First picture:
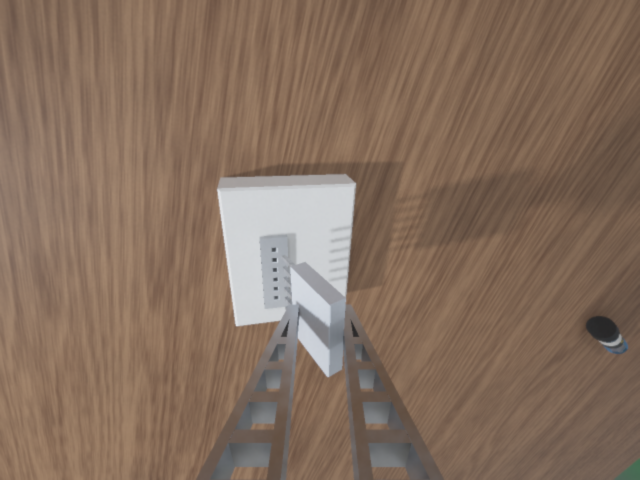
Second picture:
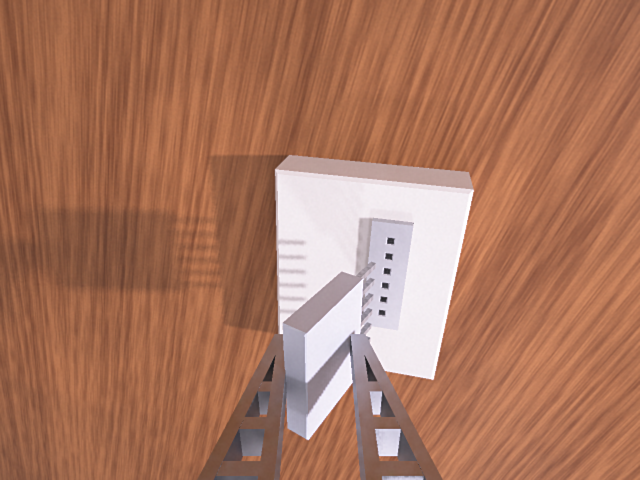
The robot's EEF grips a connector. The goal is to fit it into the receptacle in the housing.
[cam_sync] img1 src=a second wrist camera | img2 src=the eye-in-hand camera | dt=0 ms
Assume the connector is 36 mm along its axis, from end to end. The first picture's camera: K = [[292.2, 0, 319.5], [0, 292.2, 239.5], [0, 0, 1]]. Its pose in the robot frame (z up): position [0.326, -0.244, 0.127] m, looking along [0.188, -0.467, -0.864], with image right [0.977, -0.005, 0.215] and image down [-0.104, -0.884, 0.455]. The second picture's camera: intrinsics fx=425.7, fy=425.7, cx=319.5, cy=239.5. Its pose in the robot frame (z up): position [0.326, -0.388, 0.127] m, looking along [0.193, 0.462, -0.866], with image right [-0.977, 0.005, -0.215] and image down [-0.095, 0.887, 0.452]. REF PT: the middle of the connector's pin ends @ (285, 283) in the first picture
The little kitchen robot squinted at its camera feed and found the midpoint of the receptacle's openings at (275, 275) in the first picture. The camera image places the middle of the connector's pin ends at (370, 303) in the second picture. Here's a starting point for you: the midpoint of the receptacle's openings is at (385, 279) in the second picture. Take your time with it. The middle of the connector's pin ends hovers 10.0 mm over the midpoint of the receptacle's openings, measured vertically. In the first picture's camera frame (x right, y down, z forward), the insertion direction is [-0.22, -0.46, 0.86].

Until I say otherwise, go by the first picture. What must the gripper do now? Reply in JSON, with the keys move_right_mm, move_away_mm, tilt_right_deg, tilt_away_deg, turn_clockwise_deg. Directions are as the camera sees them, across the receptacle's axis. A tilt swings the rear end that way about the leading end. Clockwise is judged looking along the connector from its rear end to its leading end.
{"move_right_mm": -3.4, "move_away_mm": 2.0, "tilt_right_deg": -20, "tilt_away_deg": -2, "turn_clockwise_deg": 2}
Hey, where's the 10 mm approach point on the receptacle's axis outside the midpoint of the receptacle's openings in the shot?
(277, 288)
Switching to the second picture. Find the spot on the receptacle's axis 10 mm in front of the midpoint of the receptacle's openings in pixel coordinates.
(383, 298)
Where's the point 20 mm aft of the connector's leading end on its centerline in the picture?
(333, 343)
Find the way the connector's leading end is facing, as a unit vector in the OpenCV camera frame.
[0.54, -0.39, 0.75]
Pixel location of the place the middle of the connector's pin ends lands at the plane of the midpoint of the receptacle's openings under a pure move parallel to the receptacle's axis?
(374, 284)
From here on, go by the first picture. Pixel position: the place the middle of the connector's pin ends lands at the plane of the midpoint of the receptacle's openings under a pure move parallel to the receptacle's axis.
(282, 270)
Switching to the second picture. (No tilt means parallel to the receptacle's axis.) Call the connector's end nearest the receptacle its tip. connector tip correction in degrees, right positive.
-20
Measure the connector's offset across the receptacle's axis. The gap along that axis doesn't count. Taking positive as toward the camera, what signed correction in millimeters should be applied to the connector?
+3 mm
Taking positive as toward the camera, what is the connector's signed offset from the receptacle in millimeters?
-3 mm
